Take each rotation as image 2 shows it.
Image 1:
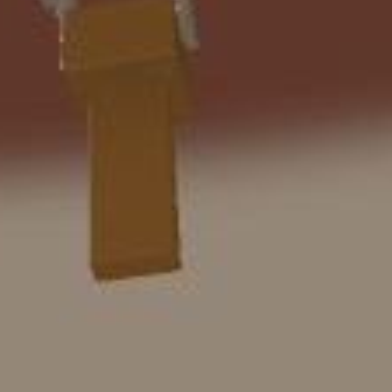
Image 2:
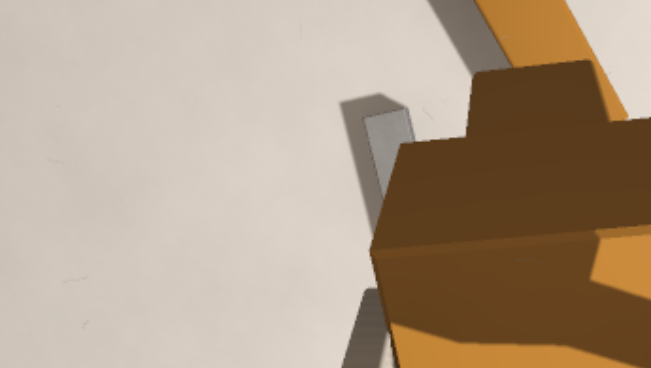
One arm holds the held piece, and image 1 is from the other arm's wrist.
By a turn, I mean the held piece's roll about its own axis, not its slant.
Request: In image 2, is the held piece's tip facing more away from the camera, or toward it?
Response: away
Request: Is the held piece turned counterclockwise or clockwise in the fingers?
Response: counterclockwise
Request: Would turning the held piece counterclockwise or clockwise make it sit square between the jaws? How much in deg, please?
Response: clockwise, 7°
